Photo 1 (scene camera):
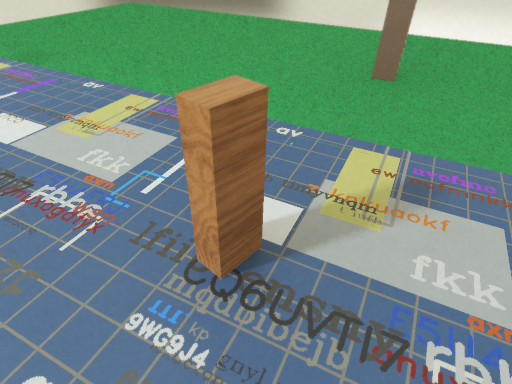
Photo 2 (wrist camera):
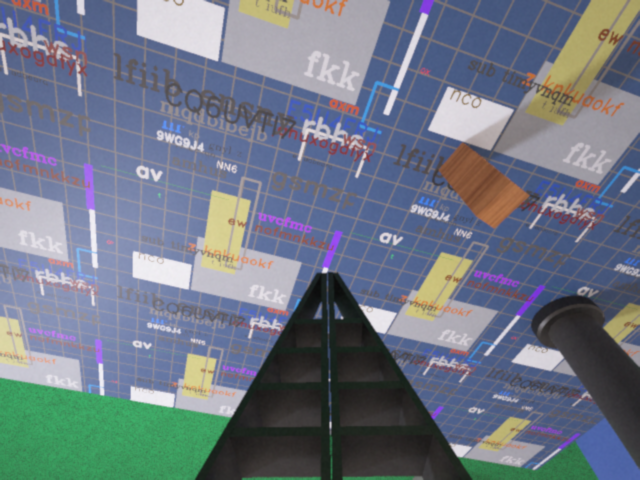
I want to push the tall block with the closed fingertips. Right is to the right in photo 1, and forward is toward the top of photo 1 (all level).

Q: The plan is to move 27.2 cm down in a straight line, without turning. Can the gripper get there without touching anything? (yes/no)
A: yes
